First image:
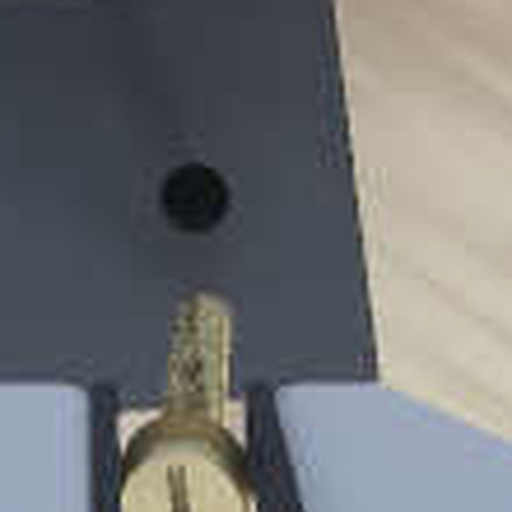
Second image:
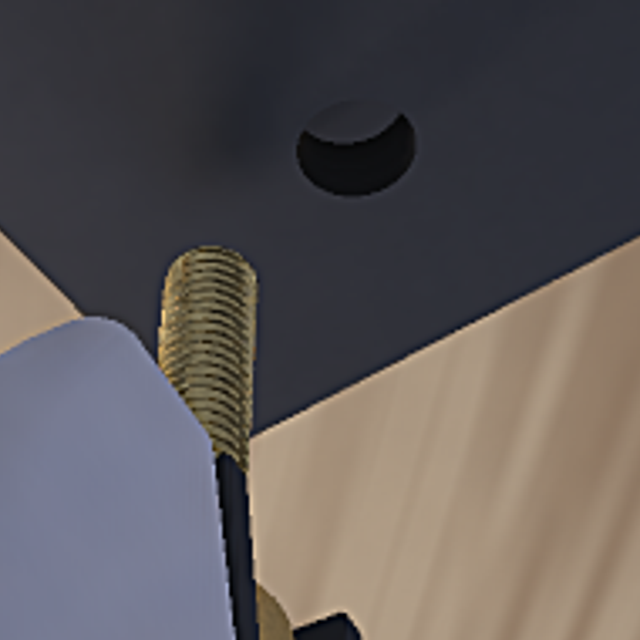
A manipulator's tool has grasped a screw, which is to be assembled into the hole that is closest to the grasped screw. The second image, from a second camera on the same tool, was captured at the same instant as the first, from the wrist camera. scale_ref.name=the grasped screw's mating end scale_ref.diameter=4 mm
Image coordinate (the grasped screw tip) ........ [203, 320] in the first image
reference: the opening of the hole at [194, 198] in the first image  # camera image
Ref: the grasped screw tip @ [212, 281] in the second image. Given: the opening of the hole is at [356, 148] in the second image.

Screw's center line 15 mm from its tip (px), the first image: [191, 421]
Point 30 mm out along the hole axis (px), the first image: [230, 364]
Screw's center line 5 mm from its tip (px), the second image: [206, 351]
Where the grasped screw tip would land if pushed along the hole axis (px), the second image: [208, 222]
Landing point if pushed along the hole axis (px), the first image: [199, 298]
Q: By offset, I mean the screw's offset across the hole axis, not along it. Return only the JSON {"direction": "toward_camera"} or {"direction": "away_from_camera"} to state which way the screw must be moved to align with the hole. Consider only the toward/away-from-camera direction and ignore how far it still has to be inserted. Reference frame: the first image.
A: {"direction": "toward_camera"}
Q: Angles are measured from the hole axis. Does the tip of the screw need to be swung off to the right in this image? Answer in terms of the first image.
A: No.
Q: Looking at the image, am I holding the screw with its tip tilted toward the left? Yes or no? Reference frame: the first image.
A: No
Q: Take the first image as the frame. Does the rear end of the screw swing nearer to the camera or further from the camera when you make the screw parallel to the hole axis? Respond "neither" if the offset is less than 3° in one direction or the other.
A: neither
